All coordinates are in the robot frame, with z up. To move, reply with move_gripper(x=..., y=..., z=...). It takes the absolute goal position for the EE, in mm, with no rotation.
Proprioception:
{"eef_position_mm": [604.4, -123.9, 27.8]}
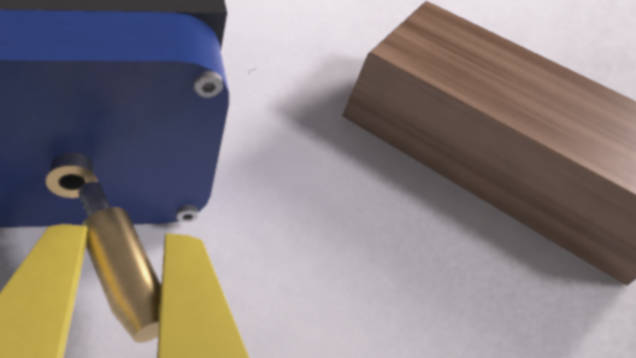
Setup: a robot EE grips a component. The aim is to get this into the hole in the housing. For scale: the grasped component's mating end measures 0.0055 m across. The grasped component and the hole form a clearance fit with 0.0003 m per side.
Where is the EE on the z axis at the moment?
27.8
